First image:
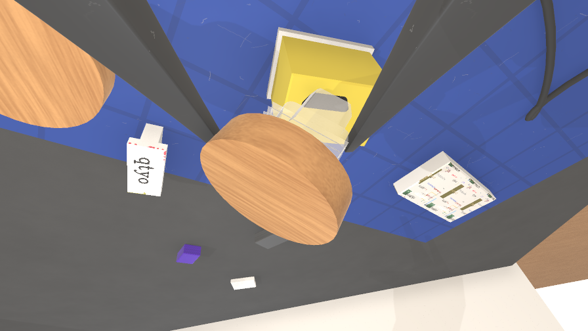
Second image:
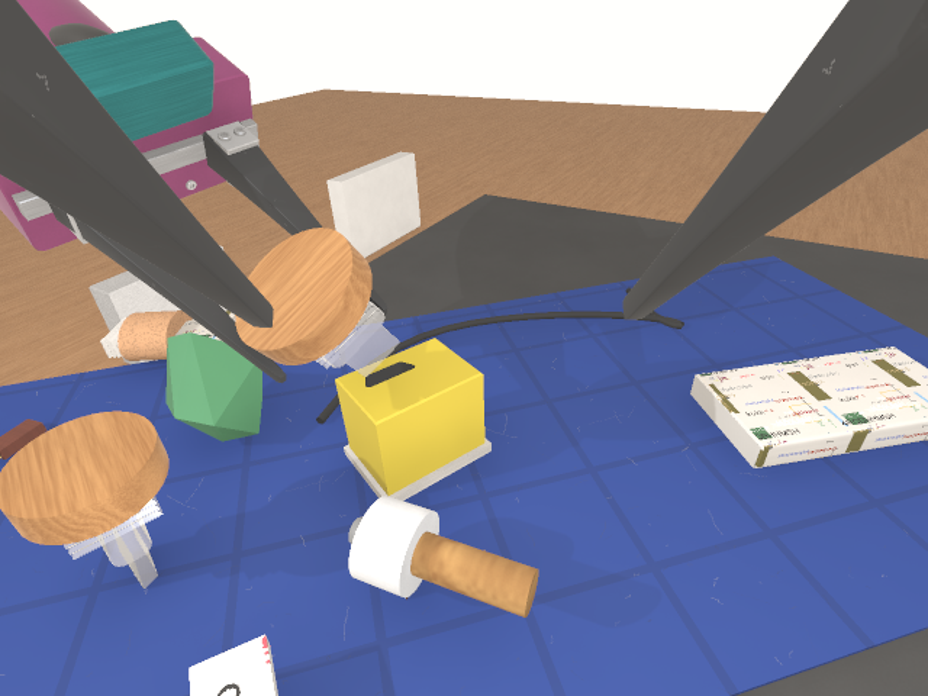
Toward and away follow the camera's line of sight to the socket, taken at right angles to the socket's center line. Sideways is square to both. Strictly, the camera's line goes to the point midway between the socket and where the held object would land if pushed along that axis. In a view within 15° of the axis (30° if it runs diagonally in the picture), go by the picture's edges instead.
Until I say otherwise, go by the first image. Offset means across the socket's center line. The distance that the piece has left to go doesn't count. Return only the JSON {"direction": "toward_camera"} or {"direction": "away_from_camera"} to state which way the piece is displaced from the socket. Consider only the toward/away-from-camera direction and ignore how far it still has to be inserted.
{"direction": "toward_camera"}
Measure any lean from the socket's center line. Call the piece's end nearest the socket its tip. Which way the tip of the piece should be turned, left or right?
It should be turned to the left.
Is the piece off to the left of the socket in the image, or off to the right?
It's off to the right.
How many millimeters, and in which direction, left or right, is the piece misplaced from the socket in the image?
3.1 mm, right
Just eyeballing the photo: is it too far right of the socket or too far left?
It's too far right.
